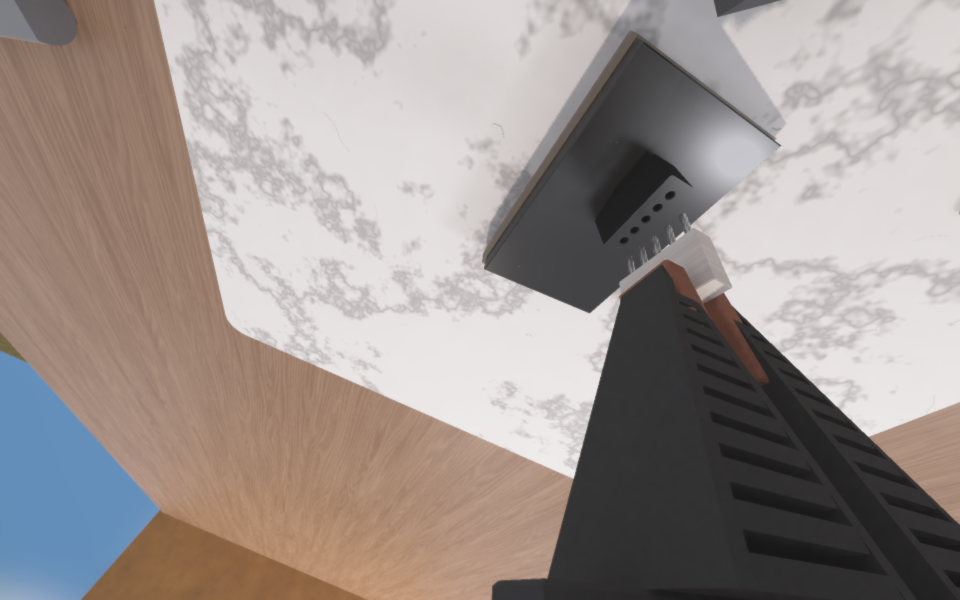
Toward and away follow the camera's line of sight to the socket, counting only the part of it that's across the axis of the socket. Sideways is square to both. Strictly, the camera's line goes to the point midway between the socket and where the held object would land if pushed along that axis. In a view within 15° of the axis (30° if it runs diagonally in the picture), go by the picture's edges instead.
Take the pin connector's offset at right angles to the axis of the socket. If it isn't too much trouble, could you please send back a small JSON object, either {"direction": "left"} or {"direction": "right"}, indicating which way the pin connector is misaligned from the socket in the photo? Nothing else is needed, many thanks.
{"direction": "left"}

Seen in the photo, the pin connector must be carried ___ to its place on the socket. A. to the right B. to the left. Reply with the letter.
A

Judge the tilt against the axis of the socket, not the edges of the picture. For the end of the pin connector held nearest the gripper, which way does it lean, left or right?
left

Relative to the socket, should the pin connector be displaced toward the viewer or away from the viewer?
Away from the viewer

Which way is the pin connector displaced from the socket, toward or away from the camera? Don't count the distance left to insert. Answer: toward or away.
toward

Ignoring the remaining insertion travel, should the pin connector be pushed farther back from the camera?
Yes.
